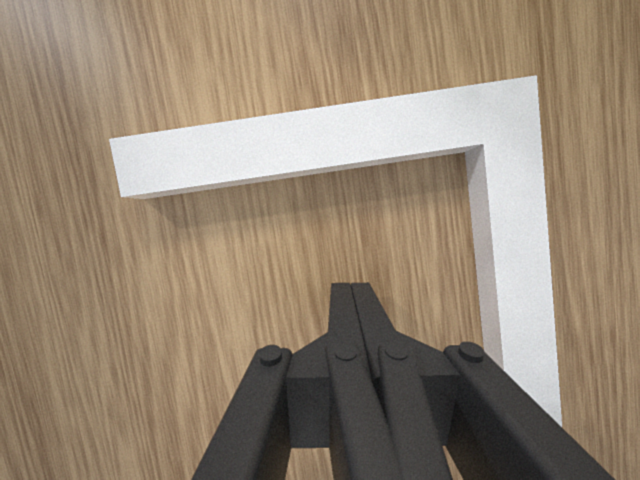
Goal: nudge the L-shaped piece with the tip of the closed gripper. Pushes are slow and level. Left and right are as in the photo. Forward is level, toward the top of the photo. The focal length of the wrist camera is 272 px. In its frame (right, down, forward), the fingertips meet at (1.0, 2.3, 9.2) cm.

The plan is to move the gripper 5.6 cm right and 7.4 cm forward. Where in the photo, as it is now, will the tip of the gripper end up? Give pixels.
(528, 81)

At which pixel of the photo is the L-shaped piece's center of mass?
(416, 223)

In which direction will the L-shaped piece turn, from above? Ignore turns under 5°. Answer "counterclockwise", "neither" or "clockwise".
neither

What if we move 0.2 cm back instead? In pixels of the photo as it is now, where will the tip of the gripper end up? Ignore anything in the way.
(349, 313)
